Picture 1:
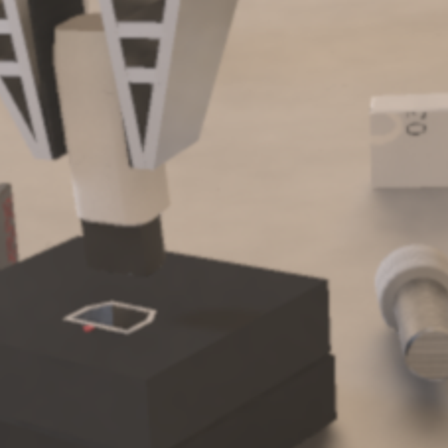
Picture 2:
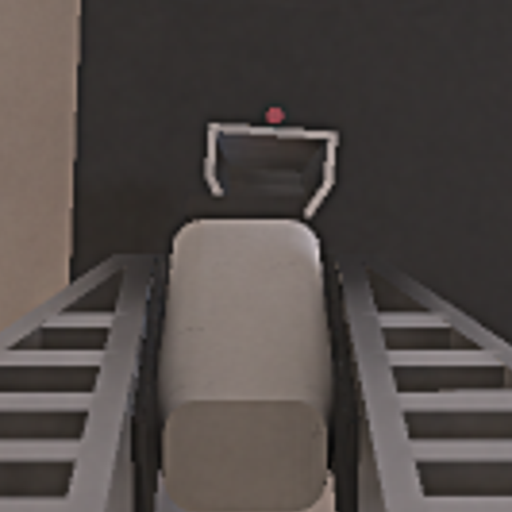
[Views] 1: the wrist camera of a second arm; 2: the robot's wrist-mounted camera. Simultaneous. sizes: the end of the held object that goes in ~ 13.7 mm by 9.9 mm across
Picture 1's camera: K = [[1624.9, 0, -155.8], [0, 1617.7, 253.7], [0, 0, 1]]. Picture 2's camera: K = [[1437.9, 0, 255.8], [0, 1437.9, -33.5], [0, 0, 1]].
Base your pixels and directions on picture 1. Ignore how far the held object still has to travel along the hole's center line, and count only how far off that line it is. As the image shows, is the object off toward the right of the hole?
Yes
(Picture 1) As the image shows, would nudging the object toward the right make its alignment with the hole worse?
Yes
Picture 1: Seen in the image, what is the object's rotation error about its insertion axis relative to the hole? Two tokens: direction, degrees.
anticlockwise 4.1
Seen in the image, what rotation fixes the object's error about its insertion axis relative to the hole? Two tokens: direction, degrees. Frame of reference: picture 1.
clockwise 4.1
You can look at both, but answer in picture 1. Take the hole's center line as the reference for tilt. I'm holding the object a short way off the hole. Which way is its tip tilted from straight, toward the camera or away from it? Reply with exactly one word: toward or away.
away
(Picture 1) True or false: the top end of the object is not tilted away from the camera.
True
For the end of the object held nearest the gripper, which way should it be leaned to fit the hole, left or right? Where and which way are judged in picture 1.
right
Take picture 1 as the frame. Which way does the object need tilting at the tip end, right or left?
Left
